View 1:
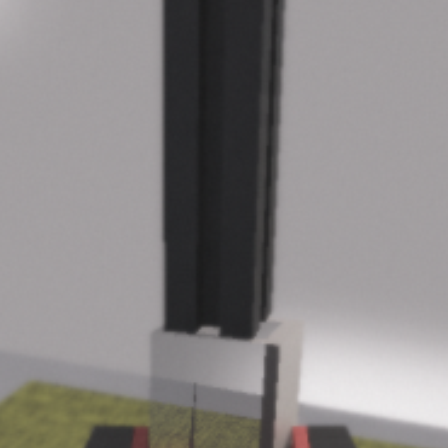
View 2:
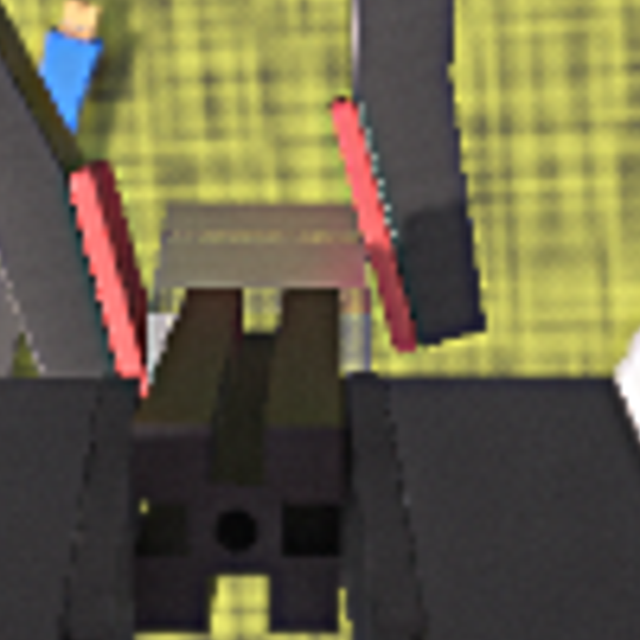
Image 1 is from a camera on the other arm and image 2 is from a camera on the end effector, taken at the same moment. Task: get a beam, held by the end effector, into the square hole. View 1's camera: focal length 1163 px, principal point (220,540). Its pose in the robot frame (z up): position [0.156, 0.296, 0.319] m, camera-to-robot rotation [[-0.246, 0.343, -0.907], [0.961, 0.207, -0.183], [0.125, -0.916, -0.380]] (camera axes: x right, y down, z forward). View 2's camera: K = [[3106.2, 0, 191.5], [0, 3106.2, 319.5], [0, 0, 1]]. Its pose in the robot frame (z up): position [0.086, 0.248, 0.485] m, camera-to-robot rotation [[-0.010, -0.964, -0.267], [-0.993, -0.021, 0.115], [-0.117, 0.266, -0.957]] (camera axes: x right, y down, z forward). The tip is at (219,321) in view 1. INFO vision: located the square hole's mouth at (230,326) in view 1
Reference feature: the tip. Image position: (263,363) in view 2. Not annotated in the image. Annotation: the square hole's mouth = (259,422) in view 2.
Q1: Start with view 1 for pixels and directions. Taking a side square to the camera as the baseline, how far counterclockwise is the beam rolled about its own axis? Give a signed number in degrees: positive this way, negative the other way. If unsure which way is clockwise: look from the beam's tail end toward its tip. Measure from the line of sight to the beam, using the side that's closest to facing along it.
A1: -14
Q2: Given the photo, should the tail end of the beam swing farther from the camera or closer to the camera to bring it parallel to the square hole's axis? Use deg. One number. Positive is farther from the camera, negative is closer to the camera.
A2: 8
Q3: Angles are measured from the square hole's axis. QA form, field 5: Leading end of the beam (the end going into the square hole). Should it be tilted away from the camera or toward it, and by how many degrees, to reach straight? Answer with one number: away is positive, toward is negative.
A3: -8°
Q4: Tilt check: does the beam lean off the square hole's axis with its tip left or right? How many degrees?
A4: Right, 1°
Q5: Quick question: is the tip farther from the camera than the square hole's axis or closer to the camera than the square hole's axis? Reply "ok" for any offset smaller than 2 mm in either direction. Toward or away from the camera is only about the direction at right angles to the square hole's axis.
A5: Closer
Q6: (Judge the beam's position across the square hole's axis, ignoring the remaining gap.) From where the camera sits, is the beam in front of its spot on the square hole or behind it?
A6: in front
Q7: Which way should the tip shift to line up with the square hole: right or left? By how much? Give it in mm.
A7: Right, 1.3 mm
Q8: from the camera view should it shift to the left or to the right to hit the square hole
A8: to the right
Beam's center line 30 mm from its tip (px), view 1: (224,30)
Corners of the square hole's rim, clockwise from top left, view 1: (174,330), (198,314), (284,322), (265,339)
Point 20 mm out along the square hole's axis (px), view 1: (239,144)
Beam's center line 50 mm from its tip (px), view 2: (240,506)
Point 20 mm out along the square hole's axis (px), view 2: (254,519)
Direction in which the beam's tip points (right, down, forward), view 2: [0.05, -0.13, 0.99]
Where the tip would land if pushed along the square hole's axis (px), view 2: (264,358)
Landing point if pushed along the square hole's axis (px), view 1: (218,333)
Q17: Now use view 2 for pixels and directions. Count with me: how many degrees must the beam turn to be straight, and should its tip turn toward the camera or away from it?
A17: 8 degrees, toward the camera.
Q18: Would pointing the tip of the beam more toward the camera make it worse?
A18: No
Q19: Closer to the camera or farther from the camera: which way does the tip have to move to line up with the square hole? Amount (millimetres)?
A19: Farther, 4.4 mm
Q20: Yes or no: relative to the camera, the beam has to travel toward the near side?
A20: No
